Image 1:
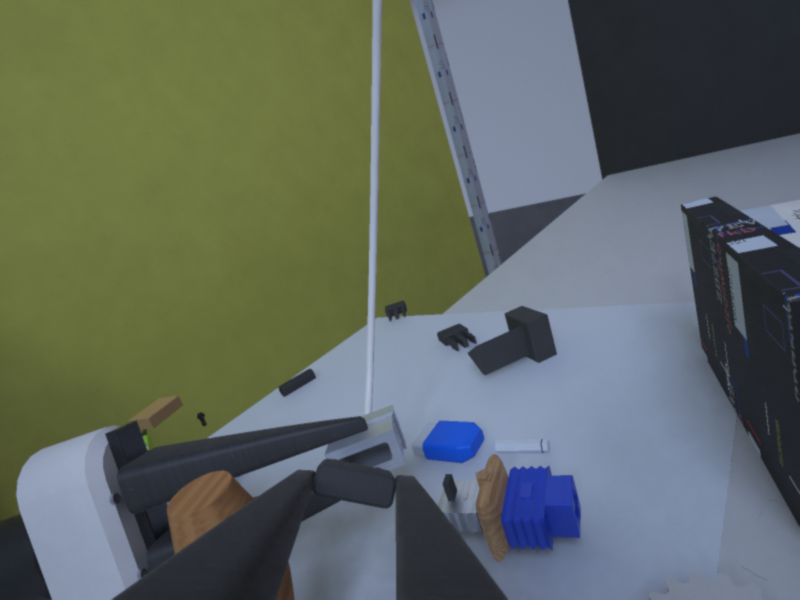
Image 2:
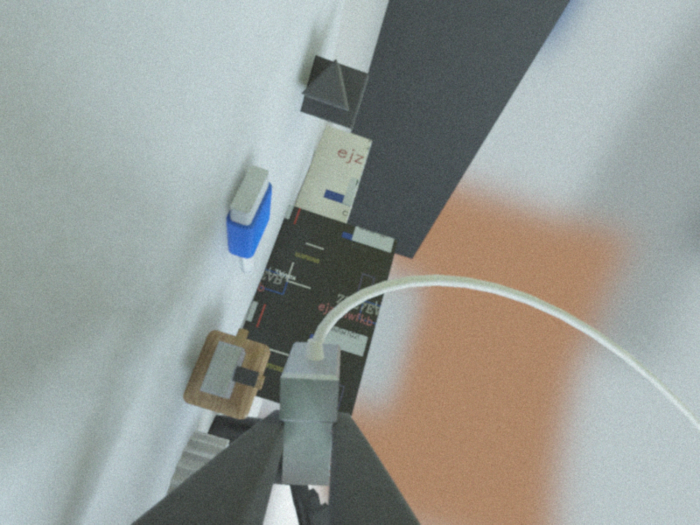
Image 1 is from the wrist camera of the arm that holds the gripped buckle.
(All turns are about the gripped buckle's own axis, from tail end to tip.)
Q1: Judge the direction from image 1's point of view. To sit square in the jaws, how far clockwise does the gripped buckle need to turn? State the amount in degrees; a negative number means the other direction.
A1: -8

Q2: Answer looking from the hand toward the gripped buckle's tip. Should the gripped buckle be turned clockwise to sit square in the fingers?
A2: no

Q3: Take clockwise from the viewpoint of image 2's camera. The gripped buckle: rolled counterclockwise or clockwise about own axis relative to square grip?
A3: counterclockwise
